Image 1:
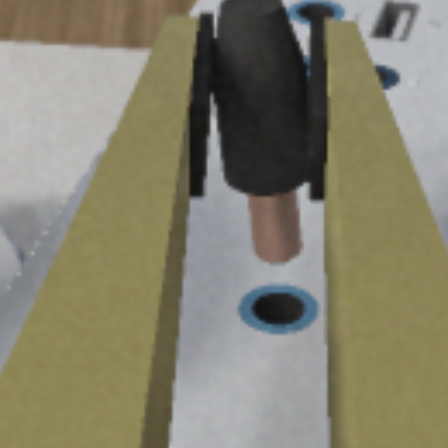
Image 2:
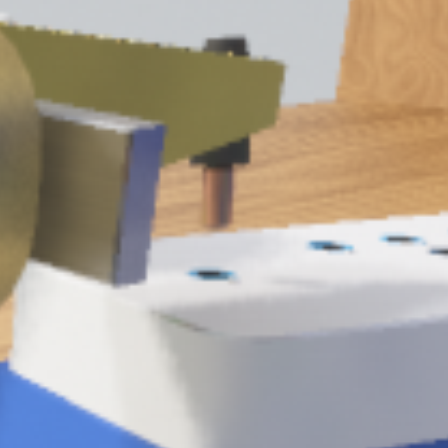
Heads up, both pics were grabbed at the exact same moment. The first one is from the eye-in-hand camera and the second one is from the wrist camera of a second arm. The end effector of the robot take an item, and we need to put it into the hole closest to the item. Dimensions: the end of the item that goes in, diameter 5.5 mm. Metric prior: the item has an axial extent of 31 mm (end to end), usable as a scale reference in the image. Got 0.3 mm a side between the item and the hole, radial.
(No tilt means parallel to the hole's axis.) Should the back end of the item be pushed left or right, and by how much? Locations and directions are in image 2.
Right, 4°

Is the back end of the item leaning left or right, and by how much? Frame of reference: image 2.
Left, 4°

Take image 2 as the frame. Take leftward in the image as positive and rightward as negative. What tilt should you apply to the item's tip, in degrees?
4°

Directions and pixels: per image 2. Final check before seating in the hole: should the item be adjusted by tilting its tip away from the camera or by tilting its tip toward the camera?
It should be adjusted by tilting its tip 3° away from the camera.
